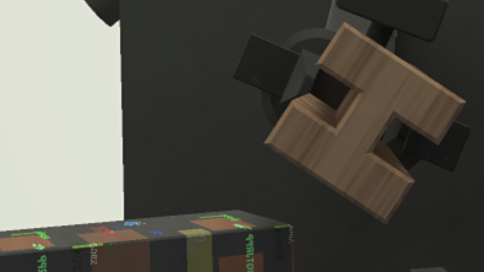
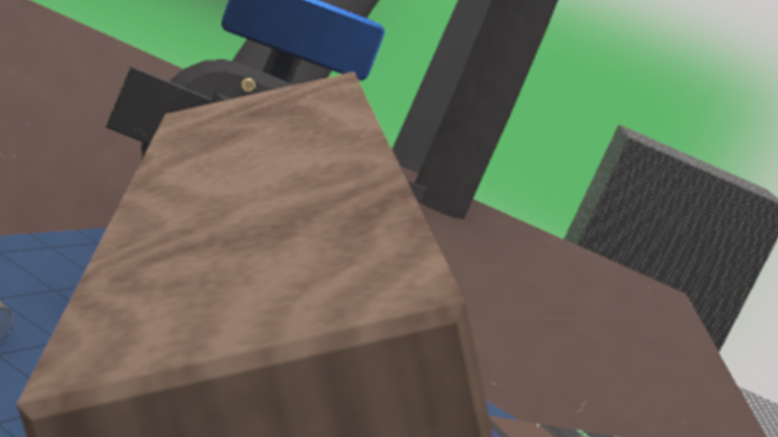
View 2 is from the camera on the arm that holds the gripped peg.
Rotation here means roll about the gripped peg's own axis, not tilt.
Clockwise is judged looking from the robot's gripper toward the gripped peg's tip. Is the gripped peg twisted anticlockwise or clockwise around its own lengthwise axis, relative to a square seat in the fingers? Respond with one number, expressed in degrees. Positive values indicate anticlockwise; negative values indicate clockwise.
+10.1
